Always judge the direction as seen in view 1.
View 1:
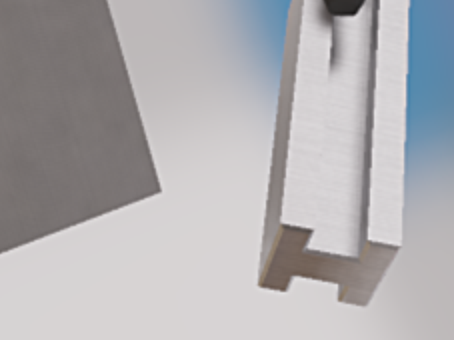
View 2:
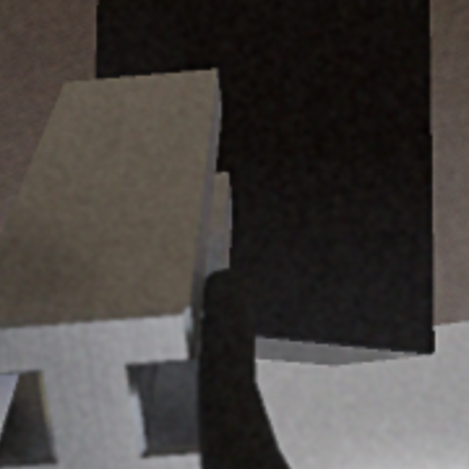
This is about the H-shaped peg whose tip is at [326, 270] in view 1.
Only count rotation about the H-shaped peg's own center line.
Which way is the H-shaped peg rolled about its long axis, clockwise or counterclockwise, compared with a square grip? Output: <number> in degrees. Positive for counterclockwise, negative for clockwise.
-5

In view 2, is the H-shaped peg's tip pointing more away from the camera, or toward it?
Away
